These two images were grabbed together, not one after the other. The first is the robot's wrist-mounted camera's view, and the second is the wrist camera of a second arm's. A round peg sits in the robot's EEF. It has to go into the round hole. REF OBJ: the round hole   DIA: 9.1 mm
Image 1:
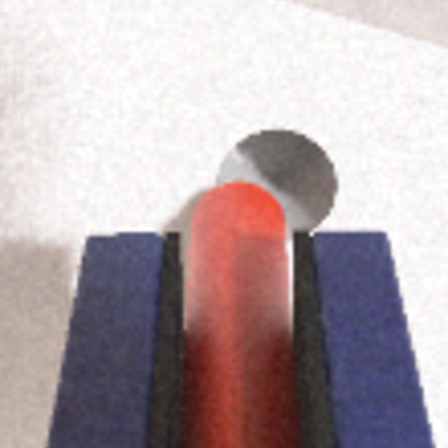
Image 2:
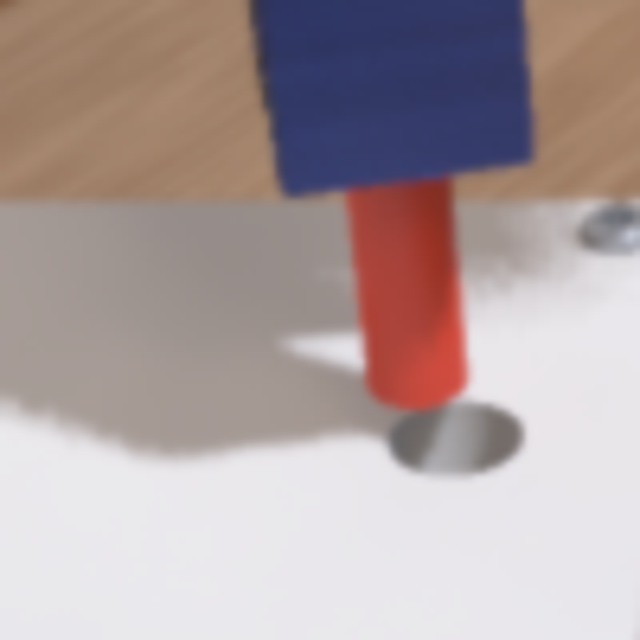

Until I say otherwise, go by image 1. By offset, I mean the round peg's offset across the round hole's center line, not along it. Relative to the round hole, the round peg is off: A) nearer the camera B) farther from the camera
B

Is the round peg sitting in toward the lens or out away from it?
out

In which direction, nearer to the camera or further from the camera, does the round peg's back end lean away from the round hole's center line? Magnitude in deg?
0°

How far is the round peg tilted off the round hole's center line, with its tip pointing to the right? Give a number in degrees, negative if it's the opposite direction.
0

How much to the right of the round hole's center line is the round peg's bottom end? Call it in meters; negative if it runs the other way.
-0.0029
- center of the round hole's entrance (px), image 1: (276, 186)
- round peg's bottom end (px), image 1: (238, 226)
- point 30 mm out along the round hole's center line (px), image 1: (290, 368)
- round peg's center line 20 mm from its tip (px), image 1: (240, 345)
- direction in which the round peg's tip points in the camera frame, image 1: [-0.05, -0.41, 0.91]
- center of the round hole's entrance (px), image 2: (456, 438)
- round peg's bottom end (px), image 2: (418, 380)
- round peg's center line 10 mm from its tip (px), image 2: (405, 248)
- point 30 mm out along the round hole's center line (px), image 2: (417, 20)
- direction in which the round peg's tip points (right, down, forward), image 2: [0.09, 0.88, 0.46]
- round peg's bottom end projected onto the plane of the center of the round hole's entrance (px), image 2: (421, 419)
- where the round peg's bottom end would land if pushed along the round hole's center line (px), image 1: (238, 210)

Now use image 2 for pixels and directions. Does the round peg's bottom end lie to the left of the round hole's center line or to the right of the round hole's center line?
left

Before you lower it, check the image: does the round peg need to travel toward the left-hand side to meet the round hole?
No

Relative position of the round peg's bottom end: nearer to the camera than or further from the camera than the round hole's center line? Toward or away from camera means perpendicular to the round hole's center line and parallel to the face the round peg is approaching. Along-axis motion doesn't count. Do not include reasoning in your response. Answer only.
further
